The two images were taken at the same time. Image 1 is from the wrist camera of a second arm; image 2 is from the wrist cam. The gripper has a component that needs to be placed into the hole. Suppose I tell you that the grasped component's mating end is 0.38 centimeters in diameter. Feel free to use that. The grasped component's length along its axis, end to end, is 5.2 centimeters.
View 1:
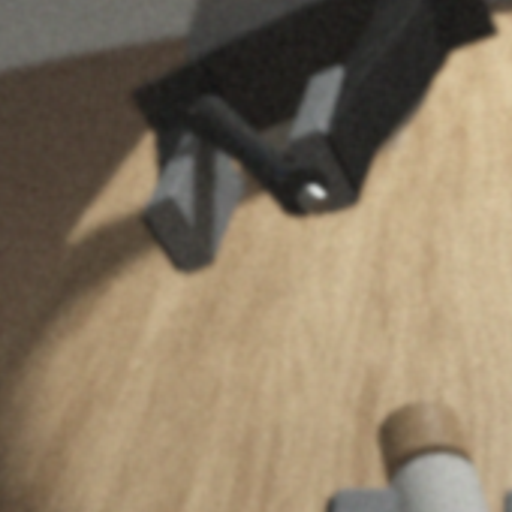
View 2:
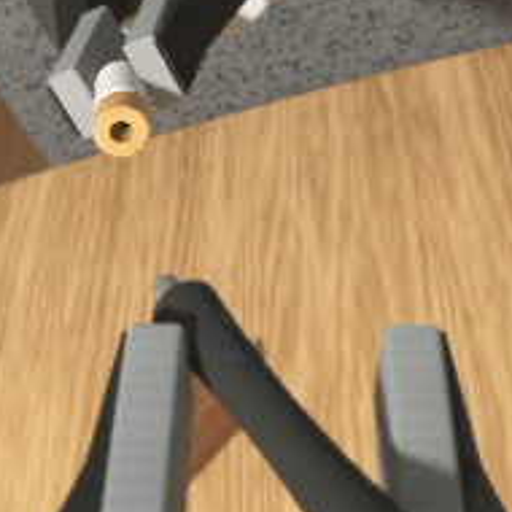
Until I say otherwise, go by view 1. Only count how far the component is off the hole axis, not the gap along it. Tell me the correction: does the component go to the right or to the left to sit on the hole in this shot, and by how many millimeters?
To the right, 5.7 millimeters
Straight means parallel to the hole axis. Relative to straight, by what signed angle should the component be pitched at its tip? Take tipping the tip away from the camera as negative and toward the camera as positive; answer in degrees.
-5.0°
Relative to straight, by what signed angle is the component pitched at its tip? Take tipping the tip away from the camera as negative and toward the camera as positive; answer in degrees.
+5.0°
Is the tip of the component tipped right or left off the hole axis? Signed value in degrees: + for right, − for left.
20.5
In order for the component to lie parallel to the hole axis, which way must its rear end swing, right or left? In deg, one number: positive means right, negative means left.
20.5
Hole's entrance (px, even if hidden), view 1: [418, 429]
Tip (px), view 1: [320, 206]
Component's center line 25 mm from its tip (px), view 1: [258, 157]
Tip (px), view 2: [164, 285]
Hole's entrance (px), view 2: [121, 132]
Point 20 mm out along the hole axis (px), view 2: [122, 188]
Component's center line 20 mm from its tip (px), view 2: [236, 375]
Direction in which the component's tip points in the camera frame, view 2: [-0.47, -0.55, 0.69]
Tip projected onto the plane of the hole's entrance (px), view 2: [150, 118]
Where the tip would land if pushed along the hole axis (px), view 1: [369, 437]
